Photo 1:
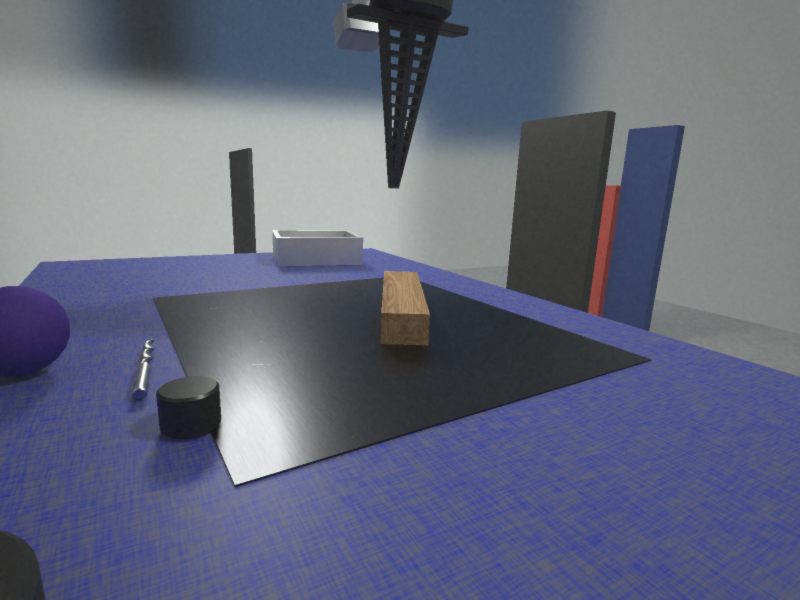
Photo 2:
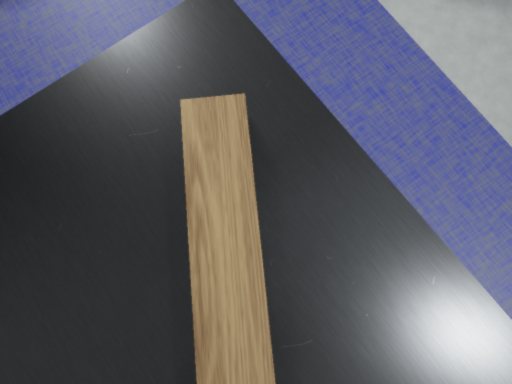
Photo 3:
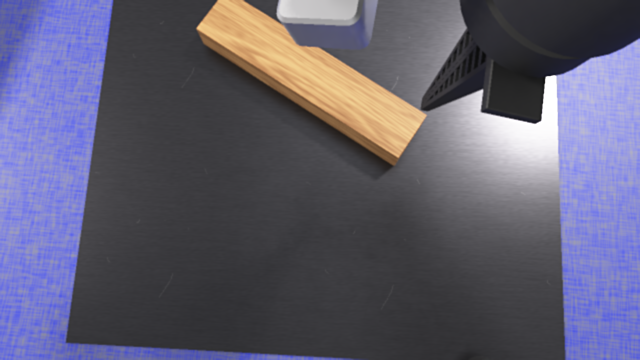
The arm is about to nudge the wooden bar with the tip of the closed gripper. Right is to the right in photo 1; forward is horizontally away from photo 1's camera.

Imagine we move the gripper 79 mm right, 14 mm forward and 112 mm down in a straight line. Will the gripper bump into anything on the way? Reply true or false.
false
